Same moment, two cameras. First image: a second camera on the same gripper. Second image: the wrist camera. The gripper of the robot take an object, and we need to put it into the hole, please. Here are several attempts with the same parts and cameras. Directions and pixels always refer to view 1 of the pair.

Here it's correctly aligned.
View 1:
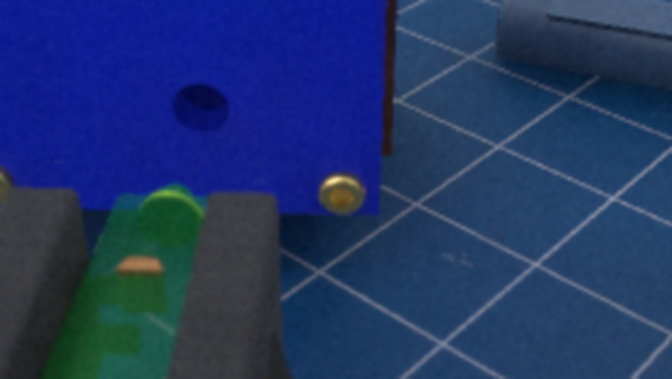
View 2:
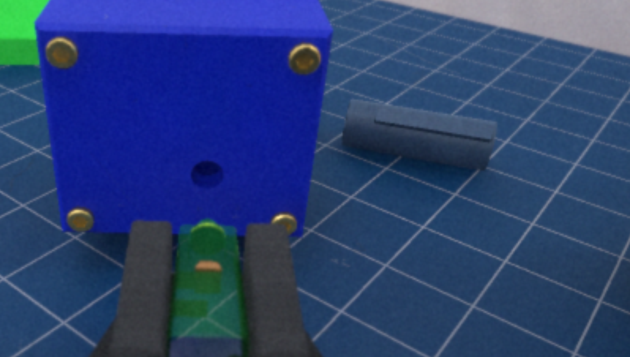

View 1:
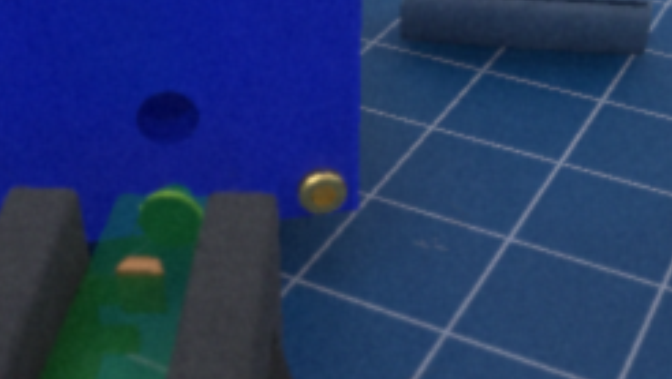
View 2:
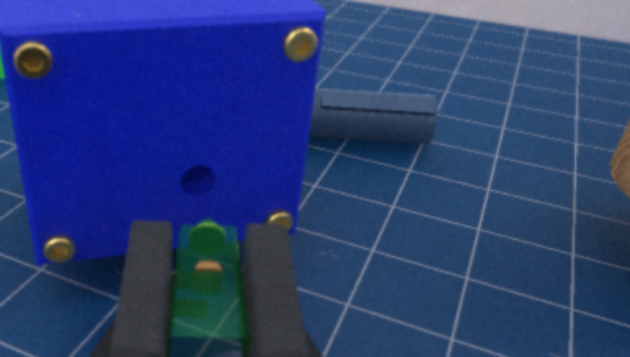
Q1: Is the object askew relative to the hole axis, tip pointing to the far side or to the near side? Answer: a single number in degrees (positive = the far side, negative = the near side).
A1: 0
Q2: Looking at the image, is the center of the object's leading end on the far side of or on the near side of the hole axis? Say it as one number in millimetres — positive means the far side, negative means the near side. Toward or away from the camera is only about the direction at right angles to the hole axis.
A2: 6
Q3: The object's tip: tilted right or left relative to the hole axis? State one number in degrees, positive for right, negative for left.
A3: 14
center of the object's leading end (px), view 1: (177, 197)
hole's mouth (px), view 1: (168, 118)

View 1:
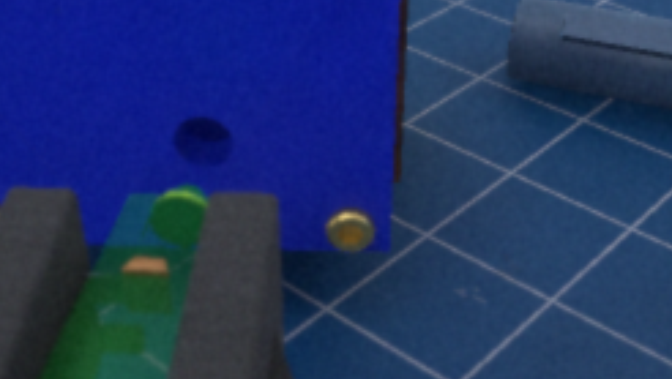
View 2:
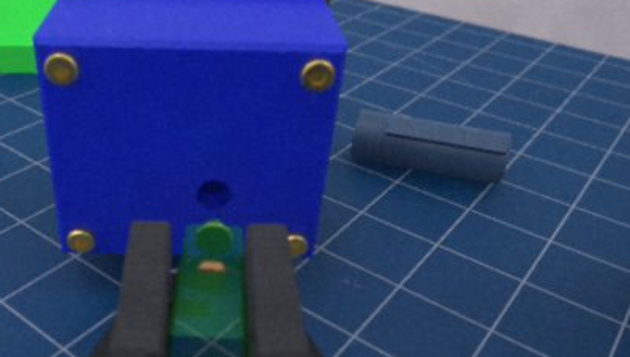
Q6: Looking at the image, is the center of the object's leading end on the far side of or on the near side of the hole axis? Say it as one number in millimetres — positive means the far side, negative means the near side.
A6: 0
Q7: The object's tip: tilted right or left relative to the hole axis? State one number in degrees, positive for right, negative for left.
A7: 2
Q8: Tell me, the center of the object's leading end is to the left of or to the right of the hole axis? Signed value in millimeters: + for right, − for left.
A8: 0
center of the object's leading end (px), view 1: (189, 197)
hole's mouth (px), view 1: (203, 142)

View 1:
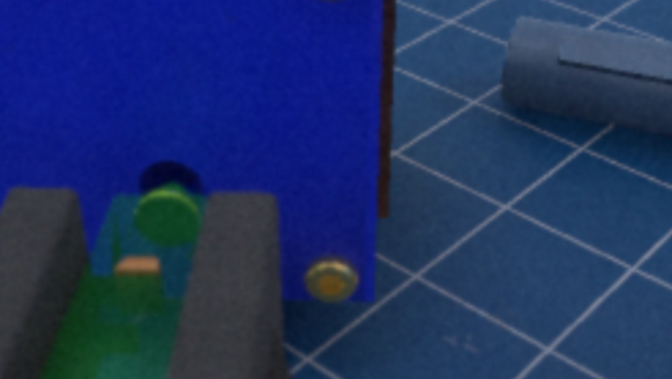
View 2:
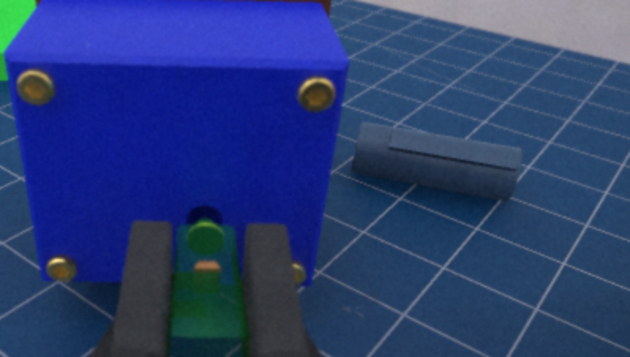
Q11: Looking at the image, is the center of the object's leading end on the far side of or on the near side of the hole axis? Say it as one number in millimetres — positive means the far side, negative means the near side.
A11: 1
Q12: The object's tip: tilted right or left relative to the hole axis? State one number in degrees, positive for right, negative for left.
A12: -1
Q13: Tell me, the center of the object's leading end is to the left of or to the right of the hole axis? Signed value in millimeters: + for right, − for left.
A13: 1
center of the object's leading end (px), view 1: (173, 197)
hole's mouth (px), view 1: (171, 187)
